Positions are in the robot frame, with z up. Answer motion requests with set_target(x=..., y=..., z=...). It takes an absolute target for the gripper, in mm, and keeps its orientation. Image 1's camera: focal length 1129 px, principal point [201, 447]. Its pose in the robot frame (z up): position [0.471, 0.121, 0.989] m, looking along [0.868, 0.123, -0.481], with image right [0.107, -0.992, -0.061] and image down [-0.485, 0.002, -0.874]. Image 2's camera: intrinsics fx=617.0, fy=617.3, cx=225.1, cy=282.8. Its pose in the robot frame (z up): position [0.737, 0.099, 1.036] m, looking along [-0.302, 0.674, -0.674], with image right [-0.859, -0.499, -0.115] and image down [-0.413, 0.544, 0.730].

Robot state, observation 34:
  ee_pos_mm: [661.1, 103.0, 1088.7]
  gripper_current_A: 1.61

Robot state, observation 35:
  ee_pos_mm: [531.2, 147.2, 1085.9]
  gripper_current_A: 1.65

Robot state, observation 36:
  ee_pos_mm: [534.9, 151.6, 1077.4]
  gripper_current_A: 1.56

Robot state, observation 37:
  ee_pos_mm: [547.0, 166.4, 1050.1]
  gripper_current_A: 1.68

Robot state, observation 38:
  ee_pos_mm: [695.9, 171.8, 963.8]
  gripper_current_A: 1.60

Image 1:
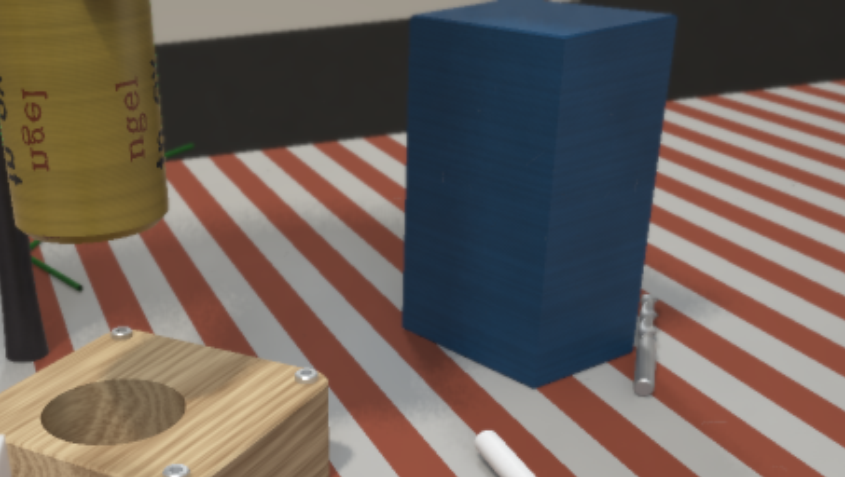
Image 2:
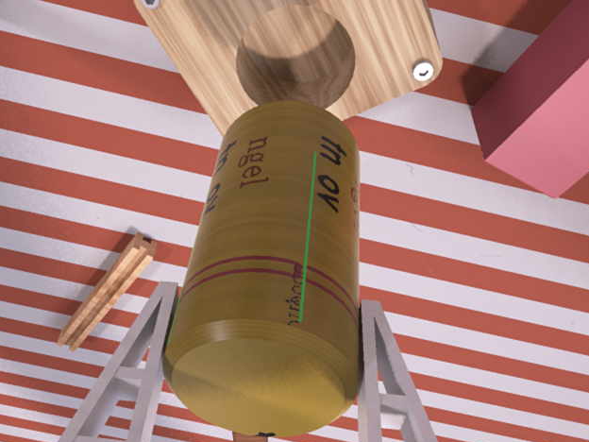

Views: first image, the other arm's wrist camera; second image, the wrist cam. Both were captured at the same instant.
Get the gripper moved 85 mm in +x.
set_target(x=780.9, y=171.8, z=963.8)
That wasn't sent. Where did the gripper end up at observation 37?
[547.0, 166.4, 1050.1]
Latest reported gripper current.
1.60 A
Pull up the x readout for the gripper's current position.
695.9 mm
